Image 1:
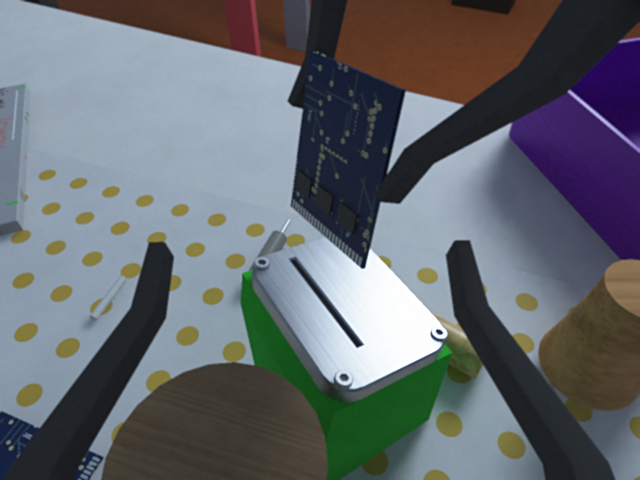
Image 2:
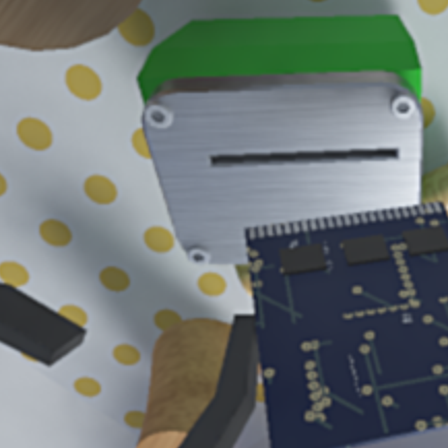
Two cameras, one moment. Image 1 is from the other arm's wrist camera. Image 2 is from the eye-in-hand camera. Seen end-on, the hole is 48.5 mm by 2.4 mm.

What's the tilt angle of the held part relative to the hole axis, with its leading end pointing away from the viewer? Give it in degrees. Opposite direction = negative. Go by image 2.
-5

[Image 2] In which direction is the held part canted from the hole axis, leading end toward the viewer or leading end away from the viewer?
Toward

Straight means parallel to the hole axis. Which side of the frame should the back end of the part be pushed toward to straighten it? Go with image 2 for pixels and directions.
Left

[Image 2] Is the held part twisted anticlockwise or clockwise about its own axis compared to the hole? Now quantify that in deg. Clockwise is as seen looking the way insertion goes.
0°

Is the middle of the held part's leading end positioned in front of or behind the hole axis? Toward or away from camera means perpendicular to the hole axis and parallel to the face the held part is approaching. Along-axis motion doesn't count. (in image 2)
Behind

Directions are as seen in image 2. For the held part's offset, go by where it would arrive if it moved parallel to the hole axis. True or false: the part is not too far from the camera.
False
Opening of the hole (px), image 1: (323, 298)
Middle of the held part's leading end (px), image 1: (324, 235)
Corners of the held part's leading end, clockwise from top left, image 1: (290, 207), (294, 206), (364, 268), (361, 269)
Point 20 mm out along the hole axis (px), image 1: (332, 261)
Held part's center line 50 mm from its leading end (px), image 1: (347, 100)
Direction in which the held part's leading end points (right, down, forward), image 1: [-0.14, 0.85, 0.50]
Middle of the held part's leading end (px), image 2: (346, 216)
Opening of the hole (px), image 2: (304, 157)
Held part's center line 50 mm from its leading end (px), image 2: (395, 388)
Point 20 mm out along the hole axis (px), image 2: (301, 200)
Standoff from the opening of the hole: 23 mm
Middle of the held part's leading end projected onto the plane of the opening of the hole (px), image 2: (344, 164)
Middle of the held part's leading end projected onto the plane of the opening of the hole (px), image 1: (315, 279)

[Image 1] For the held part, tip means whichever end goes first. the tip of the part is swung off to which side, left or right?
right
